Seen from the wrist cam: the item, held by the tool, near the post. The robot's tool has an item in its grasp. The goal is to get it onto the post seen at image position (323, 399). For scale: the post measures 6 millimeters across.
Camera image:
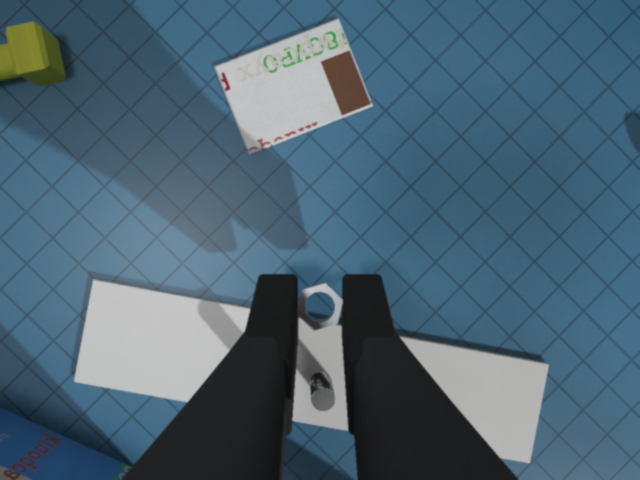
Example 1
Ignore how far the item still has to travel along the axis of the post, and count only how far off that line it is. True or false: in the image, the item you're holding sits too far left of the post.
True

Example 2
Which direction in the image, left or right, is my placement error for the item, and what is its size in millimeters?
Left, 1.0 mm

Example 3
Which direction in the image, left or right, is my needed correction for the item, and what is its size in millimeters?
Right, 1.0 mm

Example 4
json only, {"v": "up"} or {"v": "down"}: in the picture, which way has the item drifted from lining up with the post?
{"v": "up"}

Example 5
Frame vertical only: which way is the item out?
Toward the top

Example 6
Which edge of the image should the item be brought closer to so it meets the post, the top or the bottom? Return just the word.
bottom
